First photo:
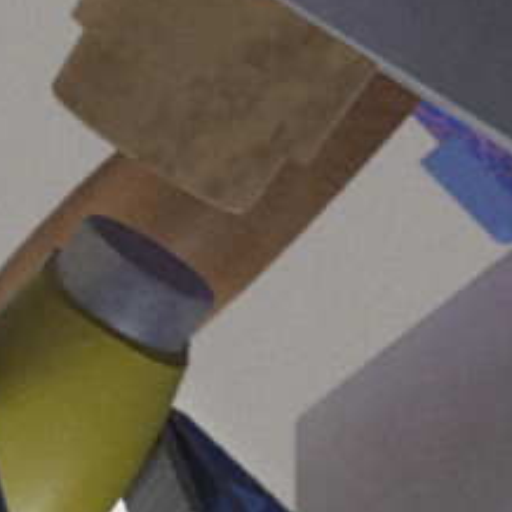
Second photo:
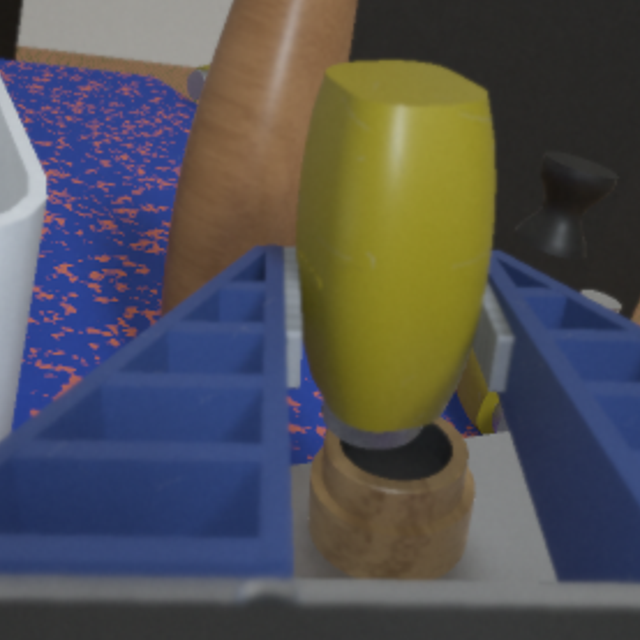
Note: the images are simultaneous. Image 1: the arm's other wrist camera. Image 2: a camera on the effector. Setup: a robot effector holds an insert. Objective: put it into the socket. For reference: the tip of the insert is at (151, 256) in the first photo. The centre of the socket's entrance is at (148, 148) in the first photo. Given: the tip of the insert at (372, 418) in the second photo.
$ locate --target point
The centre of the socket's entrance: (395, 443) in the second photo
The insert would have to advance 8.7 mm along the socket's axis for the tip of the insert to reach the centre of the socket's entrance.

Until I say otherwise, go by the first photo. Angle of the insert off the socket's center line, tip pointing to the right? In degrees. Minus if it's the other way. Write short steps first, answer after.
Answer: Tip at (151, 256)
20 mm back along its center line: (50, 402)
If it were straight, that would be at (50, 402)
The difference has a component of 0.0 px to the right
At about 8.93 px/mm, that's 0.0 / 8.93 = 0.0 mm
Its rear end leans asin(0.0 / 20) = 0° that way
Answer: 0
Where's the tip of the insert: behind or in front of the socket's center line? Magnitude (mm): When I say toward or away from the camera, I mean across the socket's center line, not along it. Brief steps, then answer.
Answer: The first photo: tip at (151, 256), socket at (148, 148)
The second photo: tip at (372, 418), socket at (395, 443)
Let g be the gap along the axis, d the offset away from the first photo's camera, and s the offset to the right in the first photo
s ≈ 6.6 mm
In the first photo it looks 9.0 mm out along the axis: 0.99 g - 0.13 d = 9.0
In the second photo it looks 3.4 mm out along the axis: 0.8 g + 0.52 d - 0.31 s = 3.4
Solving: g = 8.7 mm, d = -2.9 mm
Answer: In front, 2.9 mm
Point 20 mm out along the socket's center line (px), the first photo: (47, 302)
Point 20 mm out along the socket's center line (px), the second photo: (407, 343)
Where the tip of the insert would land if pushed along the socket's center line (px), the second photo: (368, 461)
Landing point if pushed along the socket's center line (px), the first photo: (199, 186)
